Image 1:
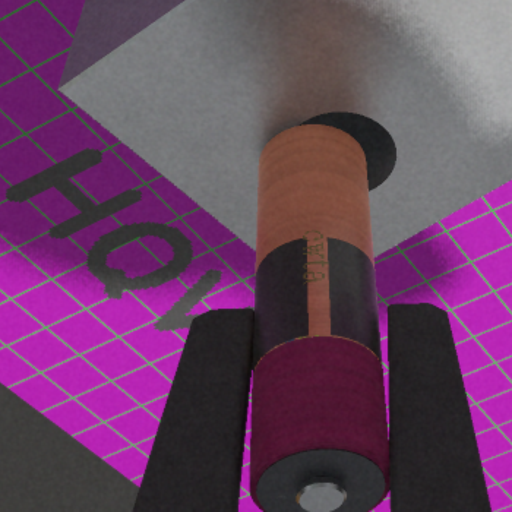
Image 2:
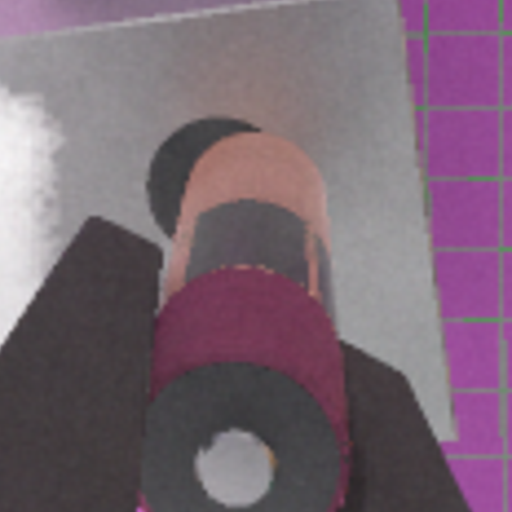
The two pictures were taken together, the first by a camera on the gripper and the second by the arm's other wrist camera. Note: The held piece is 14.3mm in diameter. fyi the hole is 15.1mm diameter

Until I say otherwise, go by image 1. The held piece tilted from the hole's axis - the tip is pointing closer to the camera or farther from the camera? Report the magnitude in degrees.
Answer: 0 degrees
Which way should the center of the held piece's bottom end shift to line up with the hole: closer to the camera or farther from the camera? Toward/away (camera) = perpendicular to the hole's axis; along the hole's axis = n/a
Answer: closer
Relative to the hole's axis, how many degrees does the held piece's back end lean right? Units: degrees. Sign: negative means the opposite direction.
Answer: 2
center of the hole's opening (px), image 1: (340, 156)
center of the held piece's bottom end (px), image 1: (312, 164)
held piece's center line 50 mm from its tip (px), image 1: (321, 488)
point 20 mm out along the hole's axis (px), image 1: (340, 264)
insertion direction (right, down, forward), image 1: [-0.08, -0.62, 0.78]
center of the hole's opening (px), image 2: (219, 188)
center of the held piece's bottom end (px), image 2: (255, 199)
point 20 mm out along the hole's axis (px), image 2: (214, 265)
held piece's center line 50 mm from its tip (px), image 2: (236, 461)
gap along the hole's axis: 0.4 mm
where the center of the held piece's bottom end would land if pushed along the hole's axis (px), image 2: (255, 197)
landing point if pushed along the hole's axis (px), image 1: (312, 162)
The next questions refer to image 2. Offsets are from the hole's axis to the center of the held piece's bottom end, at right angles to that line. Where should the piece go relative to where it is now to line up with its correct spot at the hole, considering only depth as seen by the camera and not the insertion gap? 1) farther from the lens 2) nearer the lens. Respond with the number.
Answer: 2
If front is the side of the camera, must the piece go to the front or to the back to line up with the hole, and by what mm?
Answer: To the front, 0.9 mm.
